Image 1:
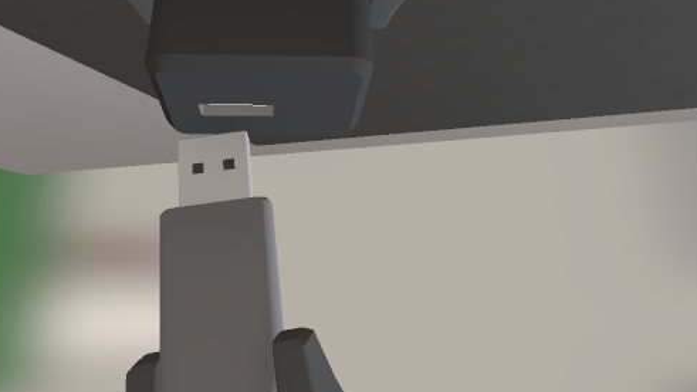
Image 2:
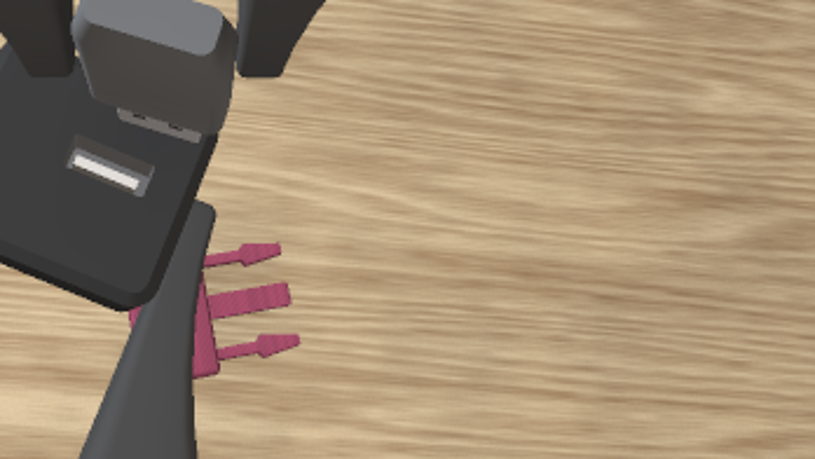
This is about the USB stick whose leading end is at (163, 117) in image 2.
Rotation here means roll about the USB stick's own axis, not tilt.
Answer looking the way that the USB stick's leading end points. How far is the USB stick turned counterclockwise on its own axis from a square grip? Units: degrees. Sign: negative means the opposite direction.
-17
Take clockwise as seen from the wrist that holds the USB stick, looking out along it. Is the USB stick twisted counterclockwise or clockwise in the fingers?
Clockwise
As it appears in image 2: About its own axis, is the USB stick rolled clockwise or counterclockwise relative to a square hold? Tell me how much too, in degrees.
Clockwise, 17°
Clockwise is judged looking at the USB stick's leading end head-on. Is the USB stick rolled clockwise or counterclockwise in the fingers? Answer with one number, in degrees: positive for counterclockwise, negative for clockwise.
17
